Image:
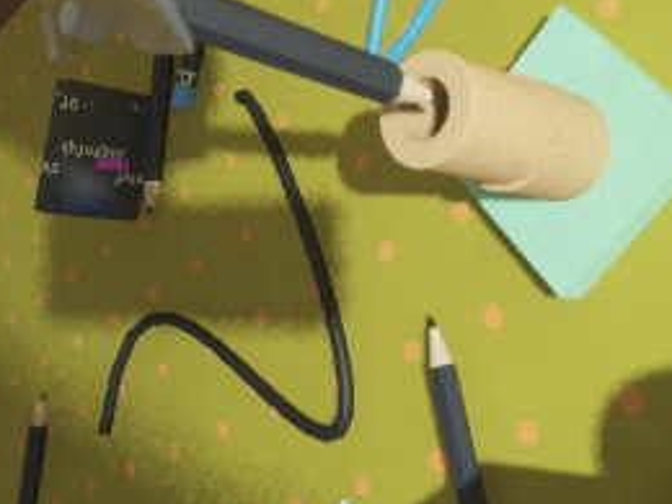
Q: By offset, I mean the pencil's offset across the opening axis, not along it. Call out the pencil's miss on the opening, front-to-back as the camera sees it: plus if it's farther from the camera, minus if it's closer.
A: -5 mm
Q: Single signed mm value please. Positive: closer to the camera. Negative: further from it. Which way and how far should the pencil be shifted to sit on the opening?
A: -5
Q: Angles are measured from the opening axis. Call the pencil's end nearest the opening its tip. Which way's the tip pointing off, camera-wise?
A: Toward the camera.
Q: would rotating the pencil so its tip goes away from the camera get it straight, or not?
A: yes
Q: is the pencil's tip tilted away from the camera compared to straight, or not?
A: no
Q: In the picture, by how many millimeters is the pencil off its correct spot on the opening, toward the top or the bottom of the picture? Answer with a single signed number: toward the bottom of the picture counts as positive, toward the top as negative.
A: -3 mm
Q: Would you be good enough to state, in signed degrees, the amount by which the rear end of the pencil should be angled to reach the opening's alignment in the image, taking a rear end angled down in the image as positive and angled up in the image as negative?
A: +2°
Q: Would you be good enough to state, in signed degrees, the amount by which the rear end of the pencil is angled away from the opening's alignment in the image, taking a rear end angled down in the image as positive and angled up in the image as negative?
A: -2°
